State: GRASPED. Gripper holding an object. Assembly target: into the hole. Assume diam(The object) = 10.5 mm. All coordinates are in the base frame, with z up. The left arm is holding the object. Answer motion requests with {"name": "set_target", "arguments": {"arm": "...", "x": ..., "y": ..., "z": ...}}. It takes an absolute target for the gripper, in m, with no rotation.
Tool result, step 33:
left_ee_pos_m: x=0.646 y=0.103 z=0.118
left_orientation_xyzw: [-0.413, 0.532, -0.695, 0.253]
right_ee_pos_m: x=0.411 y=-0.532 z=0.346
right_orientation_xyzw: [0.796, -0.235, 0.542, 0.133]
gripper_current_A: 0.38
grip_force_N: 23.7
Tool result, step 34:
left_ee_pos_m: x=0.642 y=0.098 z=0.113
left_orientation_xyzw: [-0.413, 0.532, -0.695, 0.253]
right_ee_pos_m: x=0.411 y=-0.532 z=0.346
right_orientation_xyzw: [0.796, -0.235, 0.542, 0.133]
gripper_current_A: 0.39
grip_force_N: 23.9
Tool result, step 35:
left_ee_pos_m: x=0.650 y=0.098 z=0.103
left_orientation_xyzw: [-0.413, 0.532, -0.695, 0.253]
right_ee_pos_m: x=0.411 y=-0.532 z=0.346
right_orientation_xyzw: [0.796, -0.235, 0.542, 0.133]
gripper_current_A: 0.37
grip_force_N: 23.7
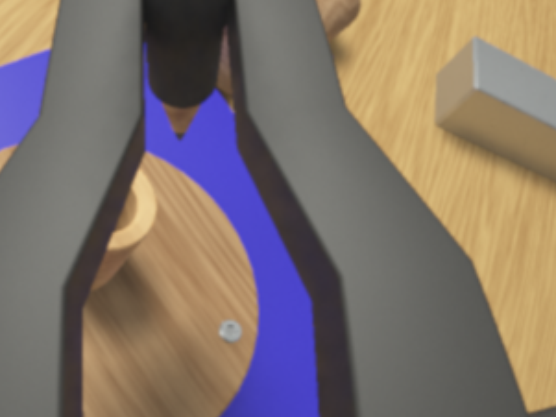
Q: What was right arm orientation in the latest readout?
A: [0.796, -0.235, 0.542, 0.133]
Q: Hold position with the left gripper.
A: {"name": "set_target", "arguments": {"arm": "left", "x": 0.650, "y": 0.098, "z": 0.103}}
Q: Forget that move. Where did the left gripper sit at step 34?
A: x=0.642 y=0.098 z=0.113
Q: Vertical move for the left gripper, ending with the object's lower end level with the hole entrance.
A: {"name": "set_target", "arguments": {"arm": "left", "x": 0.650, "y": 0.098, "z": 0.084}}
